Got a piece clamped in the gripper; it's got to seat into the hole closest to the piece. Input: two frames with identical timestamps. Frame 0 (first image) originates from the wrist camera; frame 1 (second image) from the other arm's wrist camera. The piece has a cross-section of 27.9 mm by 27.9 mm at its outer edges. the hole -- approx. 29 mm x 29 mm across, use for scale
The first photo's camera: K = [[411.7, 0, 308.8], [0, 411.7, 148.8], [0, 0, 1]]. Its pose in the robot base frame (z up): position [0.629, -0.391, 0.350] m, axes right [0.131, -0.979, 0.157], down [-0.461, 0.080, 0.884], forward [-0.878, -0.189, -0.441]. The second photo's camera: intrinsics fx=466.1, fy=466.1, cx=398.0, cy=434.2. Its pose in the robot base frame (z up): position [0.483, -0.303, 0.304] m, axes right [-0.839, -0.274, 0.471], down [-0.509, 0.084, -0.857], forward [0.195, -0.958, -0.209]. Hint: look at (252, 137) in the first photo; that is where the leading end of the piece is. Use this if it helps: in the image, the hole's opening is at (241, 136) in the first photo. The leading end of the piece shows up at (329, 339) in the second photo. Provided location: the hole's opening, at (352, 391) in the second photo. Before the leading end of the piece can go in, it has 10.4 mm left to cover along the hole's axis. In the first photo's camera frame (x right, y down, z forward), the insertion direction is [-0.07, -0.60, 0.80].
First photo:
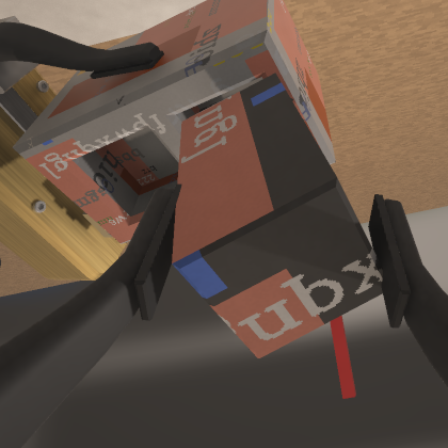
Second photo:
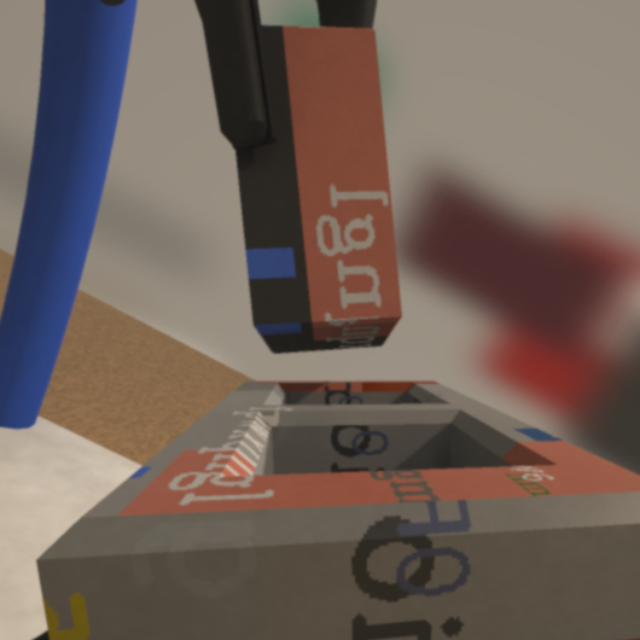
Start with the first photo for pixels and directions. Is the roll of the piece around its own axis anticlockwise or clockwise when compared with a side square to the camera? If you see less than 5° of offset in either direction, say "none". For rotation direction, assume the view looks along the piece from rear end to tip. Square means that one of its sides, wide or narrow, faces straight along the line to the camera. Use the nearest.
anticlockwise

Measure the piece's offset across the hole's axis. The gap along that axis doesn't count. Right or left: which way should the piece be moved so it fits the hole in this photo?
left

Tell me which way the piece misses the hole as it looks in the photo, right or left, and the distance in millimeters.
Right, 3.3 millimeters

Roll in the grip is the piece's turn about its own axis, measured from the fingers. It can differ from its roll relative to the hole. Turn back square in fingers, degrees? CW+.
+29°

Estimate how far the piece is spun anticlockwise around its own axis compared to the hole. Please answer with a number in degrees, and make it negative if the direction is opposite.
-1

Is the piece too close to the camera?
Yes.

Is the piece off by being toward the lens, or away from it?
Toward the lens, 7.4 mm.

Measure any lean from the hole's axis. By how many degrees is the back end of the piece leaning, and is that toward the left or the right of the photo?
8°, toward the right.

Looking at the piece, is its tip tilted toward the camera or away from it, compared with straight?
away

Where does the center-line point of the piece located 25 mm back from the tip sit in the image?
(266, 182)

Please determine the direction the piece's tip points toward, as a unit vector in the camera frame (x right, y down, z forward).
[-0.24, -0.45, 0.86]

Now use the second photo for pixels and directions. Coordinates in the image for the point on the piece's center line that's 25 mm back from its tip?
(317, 224)

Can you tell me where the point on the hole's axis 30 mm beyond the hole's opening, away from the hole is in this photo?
(352, 239)

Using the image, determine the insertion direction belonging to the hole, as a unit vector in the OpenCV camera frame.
[-0.02, 0.97, 0.23]

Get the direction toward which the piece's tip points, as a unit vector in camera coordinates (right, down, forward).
[0.10, 1.00, 0.02]

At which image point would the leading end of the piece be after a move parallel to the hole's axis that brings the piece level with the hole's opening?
(329, 387)

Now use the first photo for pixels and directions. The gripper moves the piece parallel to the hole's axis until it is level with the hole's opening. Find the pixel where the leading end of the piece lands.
(254, 117)

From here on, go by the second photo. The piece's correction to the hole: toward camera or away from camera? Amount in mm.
Toward camera, 6.5 mm.
